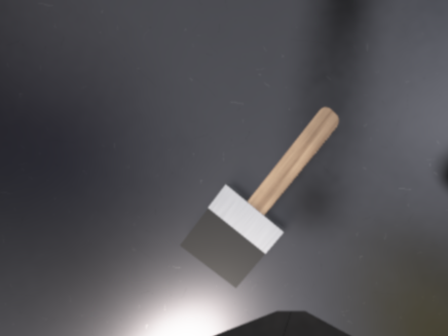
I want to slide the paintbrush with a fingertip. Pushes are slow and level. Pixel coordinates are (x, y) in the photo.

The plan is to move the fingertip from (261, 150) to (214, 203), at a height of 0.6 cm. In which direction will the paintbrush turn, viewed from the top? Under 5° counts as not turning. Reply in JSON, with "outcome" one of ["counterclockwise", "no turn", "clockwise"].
{"outcome": "counterclockwise"}
